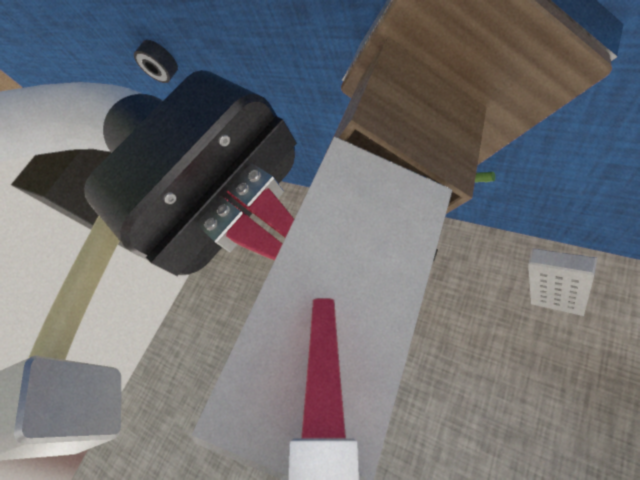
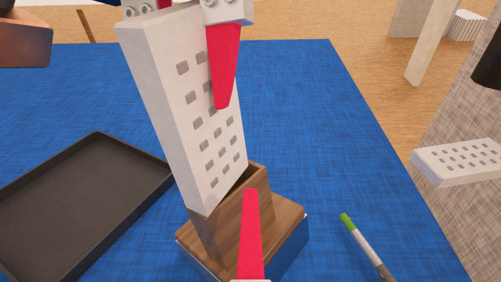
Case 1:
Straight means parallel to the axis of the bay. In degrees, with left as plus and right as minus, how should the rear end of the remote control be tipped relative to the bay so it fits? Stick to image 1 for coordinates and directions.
-2.0°
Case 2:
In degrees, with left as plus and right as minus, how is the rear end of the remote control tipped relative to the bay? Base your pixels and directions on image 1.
+2.0°
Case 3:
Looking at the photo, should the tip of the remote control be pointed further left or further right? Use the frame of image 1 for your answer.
It should be pointed further left.
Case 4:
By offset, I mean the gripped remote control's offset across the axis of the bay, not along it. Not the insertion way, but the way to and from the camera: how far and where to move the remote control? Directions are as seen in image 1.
2 mm farther from the camera
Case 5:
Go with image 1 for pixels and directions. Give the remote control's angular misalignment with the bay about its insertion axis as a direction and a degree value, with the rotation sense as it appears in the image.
anticlockwise 11.8 deg
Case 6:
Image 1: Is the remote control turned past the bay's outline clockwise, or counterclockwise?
counterclockwise
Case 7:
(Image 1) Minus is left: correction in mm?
3 mm
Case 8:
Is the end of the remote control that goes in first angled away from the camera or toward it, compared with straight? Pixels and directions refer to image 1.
toward
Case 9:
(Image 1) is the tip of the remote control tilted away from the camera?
no
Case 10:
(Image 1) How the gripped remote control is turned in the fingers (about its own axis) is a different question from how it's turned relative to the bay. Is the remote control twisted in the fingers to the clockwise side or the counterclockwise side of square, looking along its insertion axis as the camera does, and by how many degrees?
the clockwise side, 13.5 degrees
